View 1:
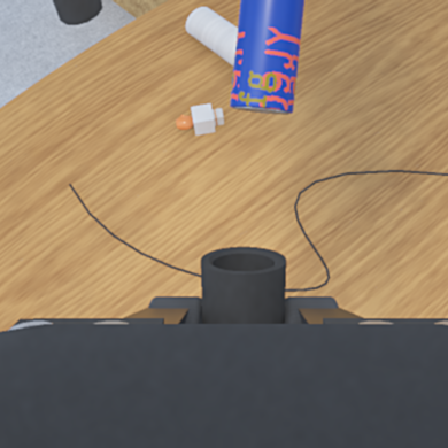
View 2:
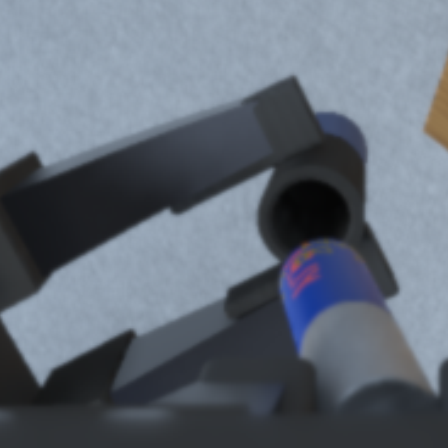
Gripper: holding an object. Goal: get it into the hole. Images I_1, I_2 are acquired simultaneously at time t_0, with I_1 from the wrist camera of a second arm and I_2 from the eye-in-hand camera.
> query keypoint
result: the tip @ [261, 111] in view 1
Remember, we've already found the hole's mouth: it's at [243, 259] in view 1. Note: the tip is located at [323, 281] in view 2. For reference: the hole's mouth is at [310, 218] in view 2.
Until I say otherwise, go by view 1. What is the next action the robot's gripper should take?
Swing the object's tail end 6 degrees left and 8 degrees closer to the camera, pivoting on its tip. Shift the object 3 mm left and 2 mm closer to the camera. Then slide it straight in.

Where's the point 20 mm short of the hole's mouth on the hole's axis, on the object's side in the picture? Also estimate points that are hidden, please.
[243, 145]

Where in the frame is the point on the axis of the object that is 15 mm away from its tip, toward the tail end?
[270, 24]

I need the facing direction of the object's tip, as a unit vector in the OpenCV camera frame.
[-0.10, 0.94, 0.31]

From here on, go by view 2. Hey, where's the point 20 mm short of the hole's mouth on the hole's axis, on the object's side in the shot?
[302, 254]

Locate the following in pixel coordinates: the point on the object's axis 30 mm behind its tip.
[362, 374]

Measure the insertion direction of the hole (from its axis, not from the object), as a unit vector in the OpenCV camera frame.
[-0.02, -0.39, 0.92]

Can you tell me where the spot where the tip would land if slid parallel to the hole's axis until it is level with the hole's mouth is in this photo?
[331, 232]

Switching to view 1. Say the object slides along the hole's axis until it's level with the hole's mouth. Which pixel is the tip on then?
[259, 256]

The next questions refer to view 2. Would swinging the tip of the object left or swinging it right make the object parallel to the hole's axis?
right

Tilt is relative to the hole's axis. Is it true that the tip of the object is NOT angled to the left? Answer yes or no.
no
